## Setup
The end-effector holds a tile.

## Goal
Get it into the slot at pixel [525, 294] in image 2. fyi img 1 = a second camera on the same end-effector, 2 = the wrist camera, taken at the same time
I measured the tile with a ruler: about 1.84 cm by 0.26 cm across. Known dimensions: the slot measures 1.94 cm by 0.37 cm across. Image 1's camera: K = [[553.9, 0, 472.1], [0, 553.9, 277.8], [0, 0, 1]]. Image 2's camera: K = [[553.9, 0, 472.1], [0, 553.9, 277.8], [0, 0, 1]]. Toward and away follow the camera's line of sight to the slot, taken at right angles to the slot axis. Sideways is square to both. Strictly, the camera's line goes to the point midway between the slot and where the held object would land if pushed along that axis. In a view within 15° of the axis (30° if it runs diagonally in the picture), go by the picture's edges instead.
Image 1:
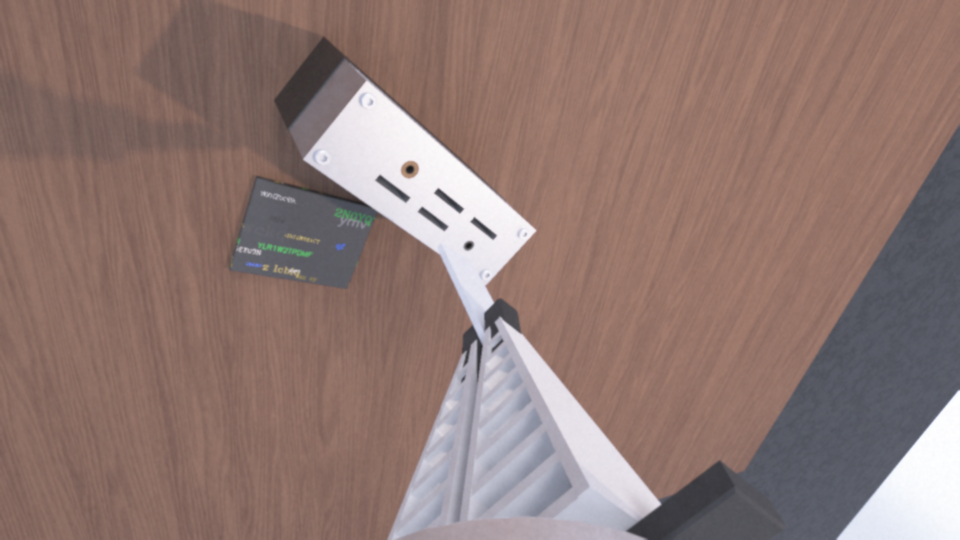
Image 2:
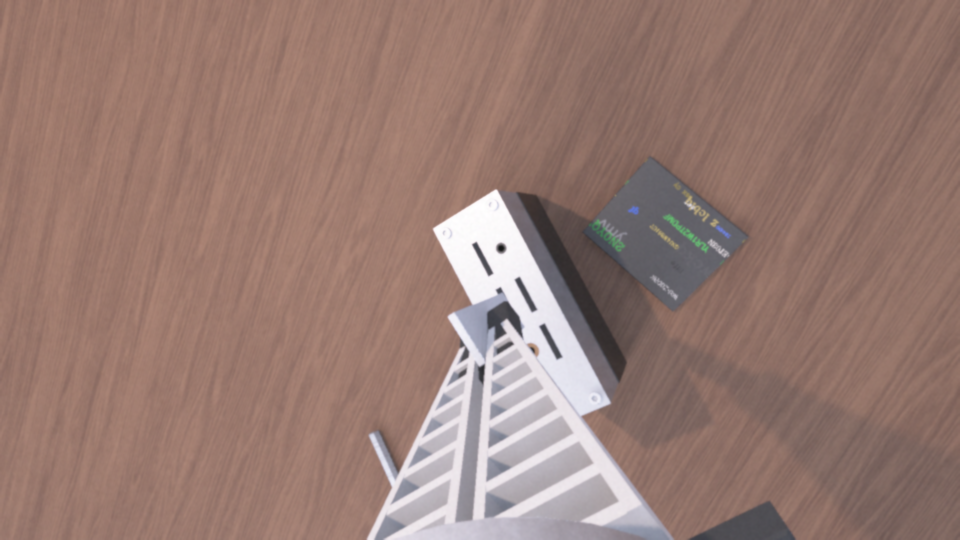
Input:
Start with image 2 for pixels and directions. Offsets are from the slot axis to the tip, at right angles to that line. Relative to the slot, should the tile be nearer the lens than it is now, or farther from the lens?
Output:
Farther
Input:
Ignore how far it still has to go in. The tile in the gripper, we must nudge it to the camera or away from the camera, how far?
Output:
Away from the camera, 1.2 mm.
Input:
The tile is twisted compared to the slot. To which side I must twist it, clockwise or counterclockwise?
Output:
Clockwise
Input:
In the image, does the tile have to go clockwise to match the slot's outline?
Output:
Yes.
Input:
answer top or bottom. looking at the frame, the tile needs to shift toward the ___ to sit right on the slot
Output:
top
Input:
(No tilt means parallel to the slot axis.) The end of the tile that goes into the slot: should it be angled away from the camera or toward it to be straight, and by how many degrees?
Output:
Toward the camera, 7°
